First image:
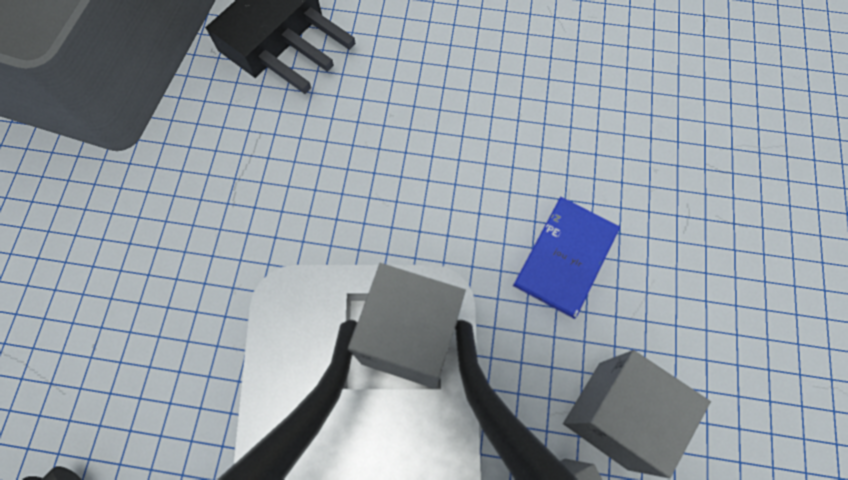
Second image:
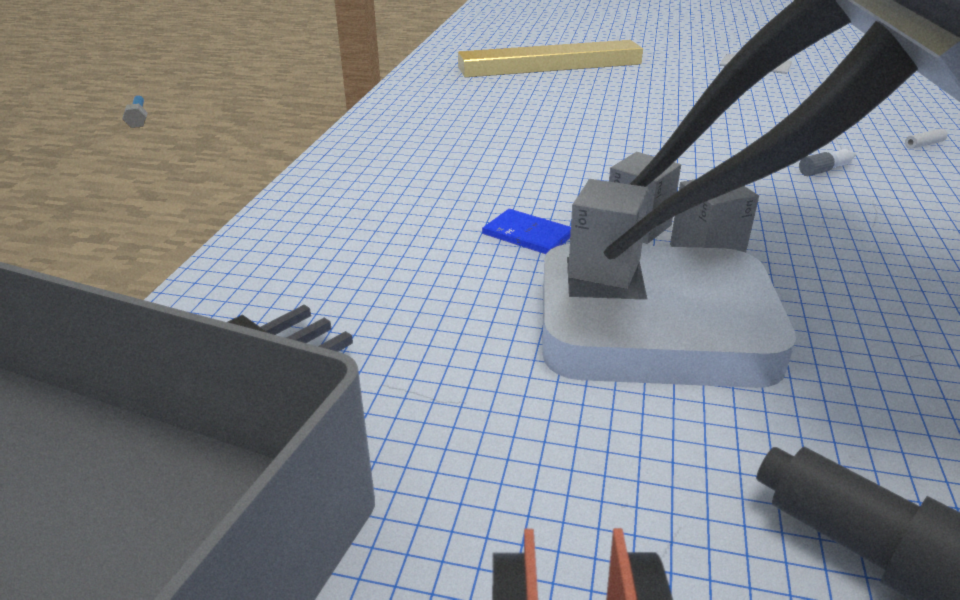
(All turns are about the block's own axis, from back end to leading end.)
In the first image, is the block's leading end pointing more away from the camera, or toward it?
Away
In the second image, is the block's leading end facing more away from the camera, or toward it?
Away
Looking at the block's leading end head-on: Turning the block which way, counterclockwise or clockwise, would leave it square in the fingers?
Clockwise
